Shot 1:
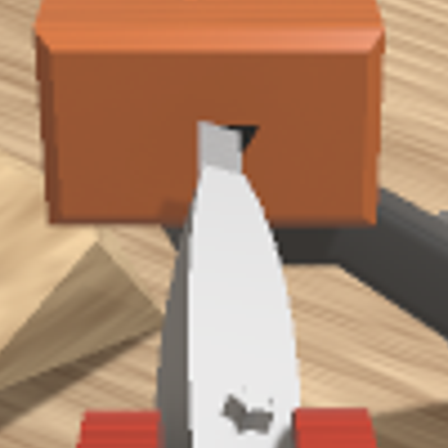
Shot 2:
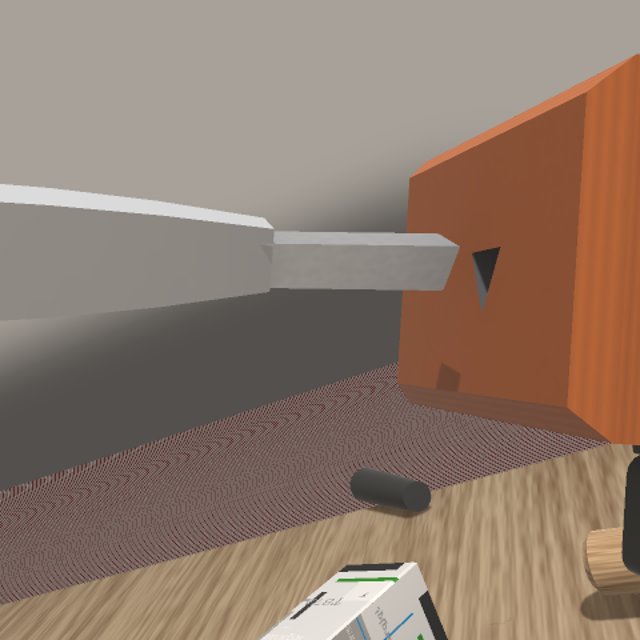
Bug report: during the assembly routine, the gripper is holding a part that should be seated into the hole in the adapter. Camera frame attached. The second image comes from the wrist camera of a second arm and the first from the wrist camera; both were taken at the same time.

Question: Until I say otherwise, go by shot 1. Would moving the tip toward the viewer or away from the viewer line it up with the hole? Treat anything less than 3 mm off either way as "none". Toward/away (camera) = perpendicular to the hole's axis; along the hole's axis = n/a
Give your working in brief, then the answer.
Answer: Shot 1: tip at [215, 136], hole at [235, 140]
Shot 2: tip at [447, 256], hole at [484, 271]
Let g be the gap along the axis, d the offset away from shot 1's camera, and s the offset to the right in shot 1
s ≈ -2.0 mm
In shot 1 it looks -0.4 mm out along the axis: 0.35 g + 0.94 d + 0.02 s = -0.4
In shot 2 it looks 2.5 mm out along the axis: 0.94 g - 0.03 d - 0.35 s = 2.5
Solving: g = 1.9 mm, d = -1.1 mm
=> none
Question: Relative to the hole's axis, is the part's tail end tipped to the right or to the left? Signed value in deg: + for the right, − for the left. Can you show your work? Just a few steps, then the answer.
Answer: Tip at [215, 136]
50 mm back along its center line: [224, 404]
If it were straight, that would be at [217, 378]
The difference has a component of 7.1 px to the right
At about 13.5 px/mm, that's 7.1 / 13.5 = 0.5 mm
Its tail end leans asin(0.5 / 50) = 1° that way, so its tip points to the left
=> +1
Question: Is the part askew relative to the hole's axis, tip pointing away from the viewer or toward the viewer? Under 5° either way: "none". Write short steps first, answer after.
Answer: Tip at [215, 136]
50 mm back along its center line: [224, 404]
If it were straight, that would be at [217, 378]
The difference has a component of 26.6 px away from the viewer
At about 11.73 px/mm, that's 26.6 / 11.73 = 2.3 mm
Its tail end leans asin(2.3 / 50) = 3° that way, so its tip points toward the viewer
=> none
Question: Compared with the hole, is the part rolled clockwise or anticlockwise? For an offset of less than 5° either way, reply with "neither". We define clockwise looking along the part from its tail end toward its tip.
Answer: clockwise
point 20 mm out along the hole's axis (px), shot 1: [238, 218]
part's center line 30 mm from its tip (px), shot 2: [24, 250]
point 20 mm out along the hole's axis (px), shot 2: [193, 254]
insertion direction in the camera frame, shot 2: [1.00, 0.06, -0.04]
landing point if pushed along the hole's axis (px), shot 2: [474, 258]
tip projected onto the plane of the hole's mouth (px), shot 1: [215, 130]
